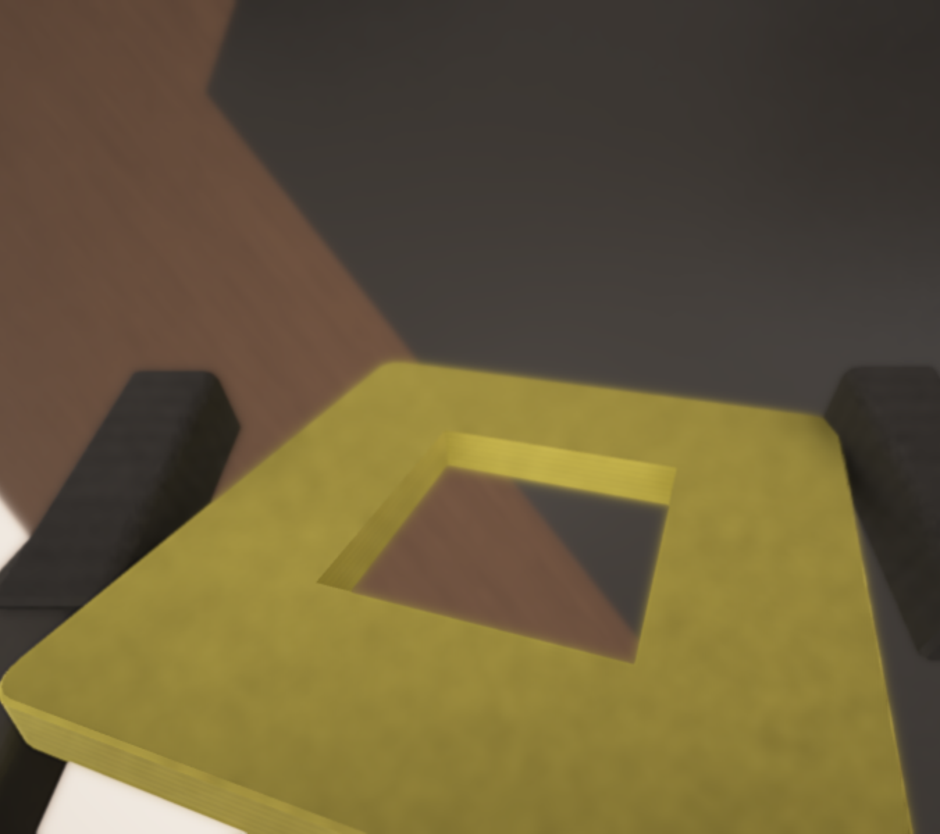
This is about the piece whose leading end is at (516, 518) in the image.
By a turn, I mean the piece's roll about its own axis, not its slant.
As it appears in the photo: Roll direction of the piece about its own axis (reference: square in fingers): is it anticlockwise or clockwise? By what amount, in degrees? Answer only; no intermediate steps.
Clockwise, 18°
